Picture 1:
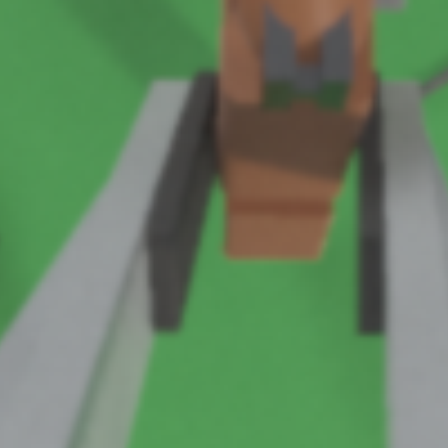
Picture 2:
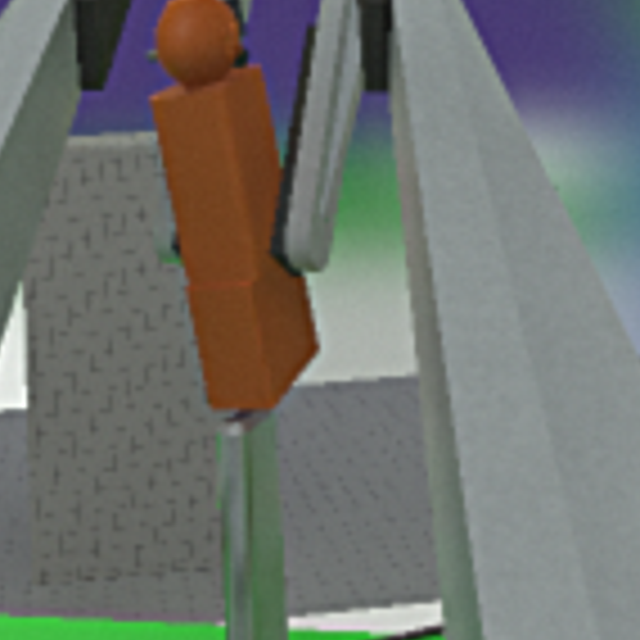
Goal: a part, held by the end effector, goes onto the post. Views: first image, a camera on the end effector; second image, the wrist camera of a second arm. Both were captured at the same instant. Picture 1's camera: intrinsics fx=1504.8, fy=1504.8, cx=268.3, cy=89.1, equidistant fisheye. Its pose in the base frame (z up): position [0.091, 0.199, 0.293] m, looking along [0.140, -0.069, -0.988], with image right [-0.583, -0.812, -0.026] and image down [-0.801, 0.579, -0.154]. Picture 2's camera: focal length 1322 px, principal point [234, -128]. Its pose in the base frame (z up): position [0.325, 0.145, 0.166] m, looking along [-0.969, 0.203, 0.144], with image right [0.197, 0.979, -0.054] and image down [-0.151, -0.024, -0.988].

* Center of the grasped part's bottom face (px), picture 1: [271, 171]
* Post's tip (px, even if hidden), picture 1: [270, 96]
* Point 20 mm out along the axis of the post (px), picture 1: [265, 68]
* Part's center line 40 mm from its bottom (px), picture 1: [292, 44]
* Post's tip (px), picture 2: [246, 412]
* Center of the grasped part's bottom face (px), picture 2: [267, 379]
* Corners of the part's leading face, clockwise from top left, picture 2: [260, 352], [322, 350], [274, 410], [208, 411]
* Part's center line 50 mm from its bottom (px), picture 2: [204, 73]
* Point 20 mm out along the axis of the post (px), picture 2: [239, 277]
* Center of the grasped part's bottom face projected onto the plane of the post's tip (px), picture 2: [268, 396]
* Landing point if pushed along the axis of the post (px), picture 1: [272, 173]

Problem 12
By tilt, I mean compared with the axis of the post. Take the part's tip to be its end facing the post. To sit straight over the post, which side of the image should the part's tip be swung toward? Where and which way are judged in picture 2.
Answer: Left

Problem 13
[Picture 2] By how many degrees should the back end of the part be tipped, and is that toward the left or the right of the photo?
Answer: 8°, toward the right.

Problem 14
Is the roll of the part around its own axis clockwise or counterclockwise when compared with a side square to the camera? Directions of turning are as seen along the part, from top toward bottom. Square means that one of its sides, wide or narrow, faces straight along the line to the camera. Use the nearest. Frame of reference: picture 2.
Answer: Clockwise

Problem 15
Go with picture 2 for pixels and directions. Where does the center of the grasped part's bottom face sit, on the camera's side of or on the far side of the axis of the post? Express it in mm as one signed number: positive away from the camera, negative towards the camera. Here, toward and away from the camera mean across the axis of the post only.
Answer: 8.7

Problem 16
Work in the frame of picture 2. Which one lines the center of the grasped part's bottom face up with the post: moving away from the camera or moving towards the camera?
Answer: Towards

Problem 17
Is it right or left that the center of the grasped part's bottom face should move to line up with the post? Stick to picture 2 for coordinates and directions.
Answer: Left

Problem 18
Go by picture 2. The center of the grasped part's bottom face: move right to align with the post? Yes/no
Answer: No

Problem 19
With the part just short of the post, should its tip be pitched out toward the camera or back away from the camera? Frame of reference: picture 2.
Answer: Out toward the camera

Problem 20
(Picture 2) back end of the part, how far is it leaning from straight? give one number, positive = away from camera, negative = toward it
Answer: -9°
